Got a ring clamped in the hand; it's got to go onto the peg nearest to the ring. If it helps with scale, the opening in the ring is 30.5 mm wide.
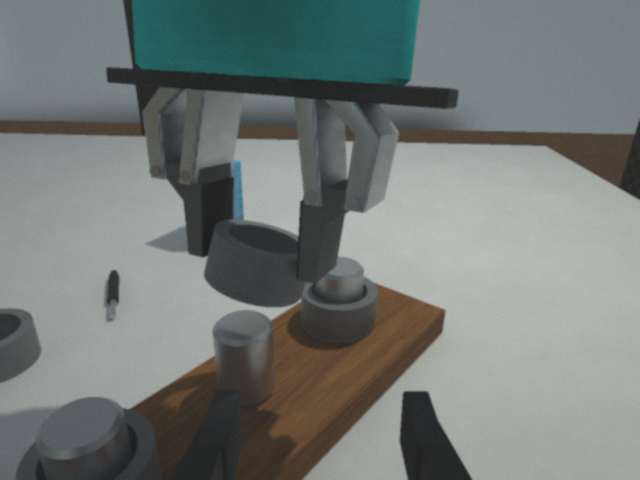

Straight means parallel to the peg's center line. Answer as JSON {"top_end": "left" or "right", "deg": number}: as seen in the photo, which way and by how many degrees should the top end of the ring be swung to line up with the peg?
{"top_end": "left", "deg": 17}

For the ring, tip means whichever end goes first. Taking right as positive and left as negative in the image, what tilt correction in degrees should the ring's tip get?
17°

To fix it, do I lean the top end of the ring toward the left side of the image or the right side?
Left side

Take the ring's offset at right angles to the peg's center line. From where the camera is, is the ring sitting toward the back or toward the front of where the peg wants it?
back

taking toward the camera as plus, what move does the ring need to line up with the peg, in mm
+4 mm

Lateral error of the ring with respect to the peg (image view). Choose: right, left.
Right

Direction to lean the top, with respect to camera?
Toward the camera.

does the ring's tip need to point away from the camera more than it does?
yes
